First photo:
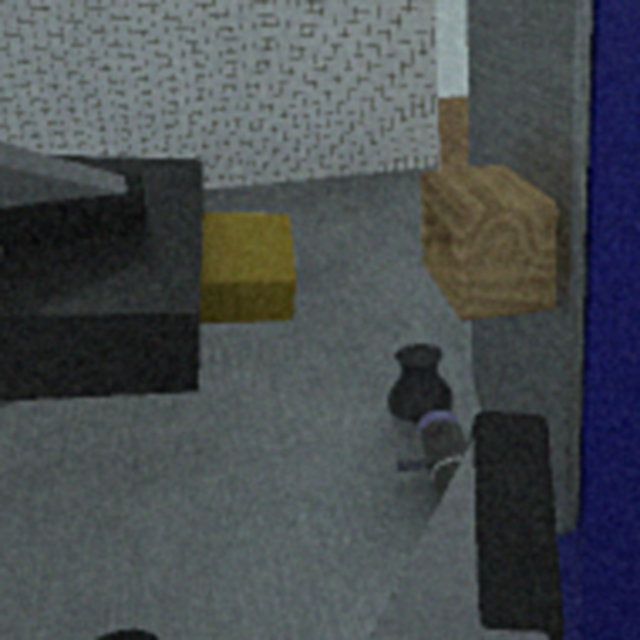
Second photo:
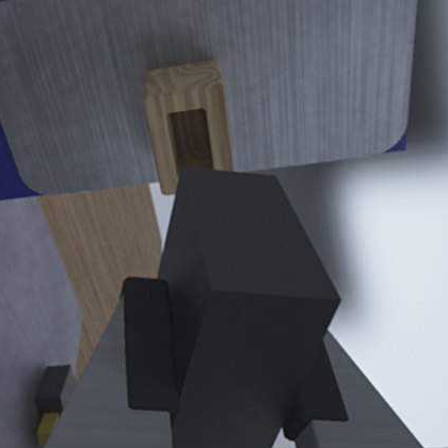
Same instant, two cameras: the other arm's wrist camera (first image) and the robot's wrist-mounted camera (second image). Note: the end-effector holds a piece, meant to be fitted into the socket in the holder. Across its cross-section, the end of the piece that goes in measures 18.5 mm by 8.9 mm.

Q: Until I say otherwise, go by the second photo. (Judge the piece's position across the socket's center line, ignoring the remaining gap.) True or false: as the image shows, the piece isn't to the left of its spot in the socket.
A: False

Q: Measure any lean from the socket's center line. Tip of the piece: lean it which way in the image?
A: Right

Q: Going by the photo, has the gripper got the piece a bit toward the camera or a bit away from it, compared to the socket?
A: A bit away from the camera, 1.6 mm.

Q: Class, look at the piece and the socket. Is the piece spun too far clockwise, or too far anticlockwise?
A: clockwise
